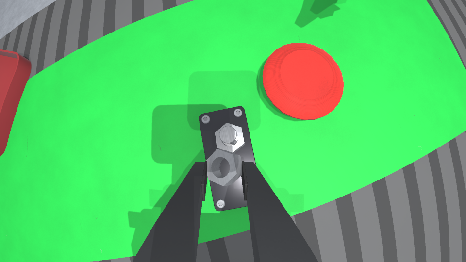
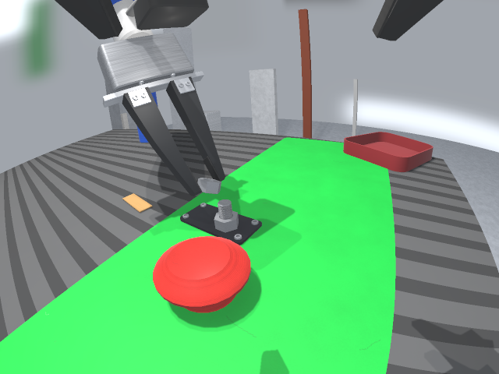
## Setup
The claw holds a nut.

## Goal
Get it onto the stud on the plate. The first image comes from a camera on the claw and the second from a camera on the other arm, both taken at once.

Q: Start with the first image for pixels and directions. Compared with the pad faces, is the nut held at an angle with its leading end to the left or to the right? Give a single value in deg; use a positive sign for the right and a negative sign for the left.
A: 28
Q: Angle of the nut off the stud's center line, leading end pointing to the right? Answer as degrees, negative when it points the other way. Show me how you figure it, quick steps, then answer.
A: Leading end at (228, 167)
10 mm back along its center line: (220, 167)
If it were straight, that would be at (226, 166)
The difference has a component of 6.4 px to the left
At about 1.72 px/mm, that's 6.4 / 1.72 = 3.7 mm
Its upper end leans asin(3.7 / 10) = 22° that way, so its leading end points to the right
Final answer: 22
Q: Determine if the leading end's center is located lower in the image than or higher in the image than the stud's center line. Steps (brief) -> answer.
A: Leading end at (228, 167), stud at (227, 134)
Gap along the axis ≈ 4.0 mm
Pushed straight on, it lands at (228, 167)
Its miss has a component of 33.4 px toward the bottom of the picture
Scale that way ≈ 1.55 px/mm
Offset = 33.4 / 1.55 = 21.5 mm
Final answer: Lower
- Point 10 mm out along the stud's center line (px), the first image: (226, 131)
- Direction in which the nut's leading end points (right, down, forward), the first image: [0.43, 0.13, 0.89]
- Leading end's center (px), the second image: (208, 191)
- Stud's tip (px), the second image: (224, 202)
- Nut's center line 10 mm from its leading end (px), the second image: (210, 180)
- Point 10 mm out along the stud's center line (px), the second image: (223, 191)
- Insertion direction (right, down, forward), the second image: [0.06, 0.90, 0.42]
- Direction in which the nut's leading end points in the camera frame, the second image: [-0.18, 0.97, 0.13]
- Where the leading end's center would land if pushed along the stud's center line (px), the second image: (208, 195)
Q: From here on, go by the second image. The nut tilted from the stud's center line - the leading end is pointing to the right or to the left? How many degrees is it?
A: Left, 17°
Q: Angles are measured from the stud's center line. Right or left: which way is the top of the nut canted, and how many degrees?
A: Right, 17 degrees
